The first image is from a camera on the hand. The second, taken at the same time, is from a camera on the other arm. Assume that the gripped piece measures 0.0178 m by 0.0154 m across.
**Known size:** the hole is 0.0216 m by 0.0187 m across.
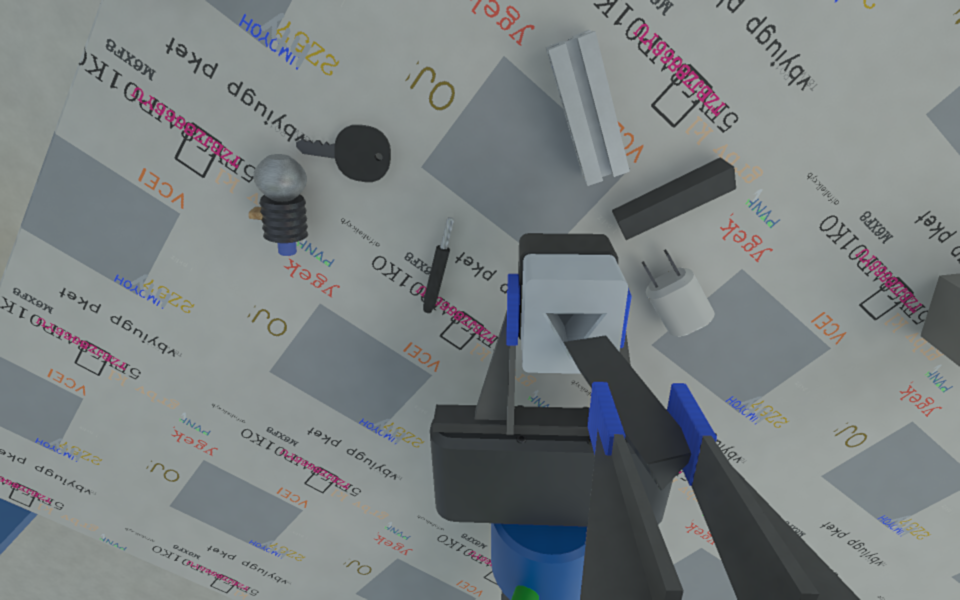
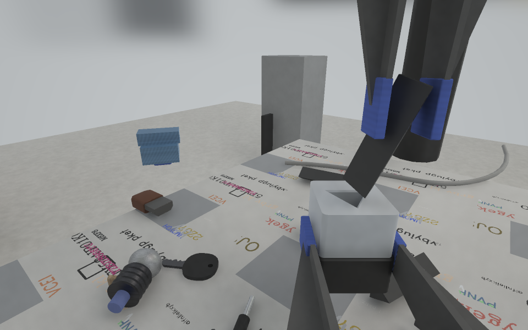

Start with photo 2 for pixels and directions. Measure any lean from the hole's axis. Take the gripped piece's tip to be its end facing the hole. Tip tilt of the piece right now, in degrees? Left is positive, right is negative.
+20°
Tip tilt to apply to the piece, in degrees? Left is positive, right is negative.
-20°
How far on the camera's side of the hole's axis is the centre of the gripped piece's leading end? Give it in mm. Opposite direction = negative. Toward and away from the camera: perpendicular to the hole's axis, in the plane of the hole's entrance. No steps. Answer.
3.4
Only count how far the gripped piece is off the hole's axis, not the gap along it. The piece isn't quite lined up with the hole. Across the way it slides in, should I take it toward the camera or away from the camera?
away
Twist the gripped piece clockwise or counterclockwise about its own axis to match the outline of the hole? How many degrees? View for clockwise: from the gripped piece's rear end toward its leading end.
Counterclockwise, 2°
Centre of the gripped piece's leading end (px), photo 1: [582, 348]
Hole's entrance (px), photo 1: [573, 328]
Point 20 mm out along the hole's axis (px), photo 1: [579, 357]
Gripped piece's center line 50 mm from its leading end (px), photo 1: [655, 449]
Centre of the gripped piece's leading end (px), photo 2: [359, 188]
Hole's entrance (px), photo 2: [349, 195]
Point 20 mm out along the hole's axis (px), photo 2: [353, 161]
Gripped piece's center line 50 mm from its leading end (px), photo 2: [412, 98]
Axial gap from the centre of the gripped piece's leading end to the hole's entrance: 6.6 mm
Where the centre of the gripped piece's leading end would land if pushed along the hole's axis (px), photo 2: [358, 199]
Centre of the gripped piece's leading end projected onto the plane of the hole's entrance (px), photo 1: [579, 339]
